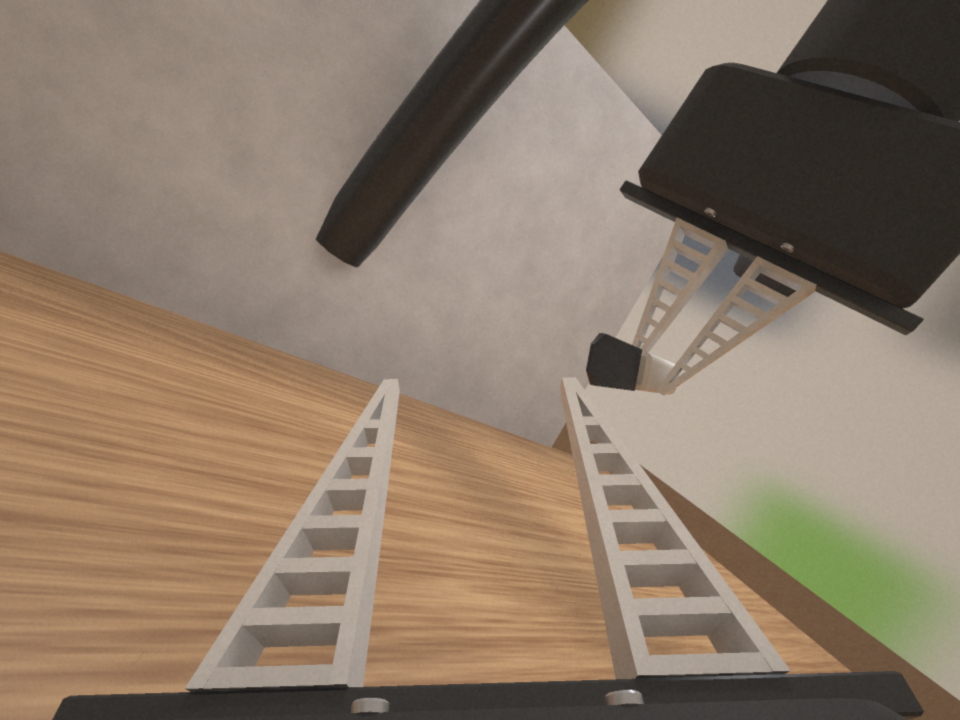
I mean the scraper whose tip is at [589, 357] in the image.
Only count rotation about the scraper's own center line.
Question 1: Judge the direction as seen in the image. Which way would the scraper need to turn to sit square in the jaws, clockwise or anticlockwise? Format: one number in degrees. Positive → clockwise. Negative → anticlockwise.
26.3
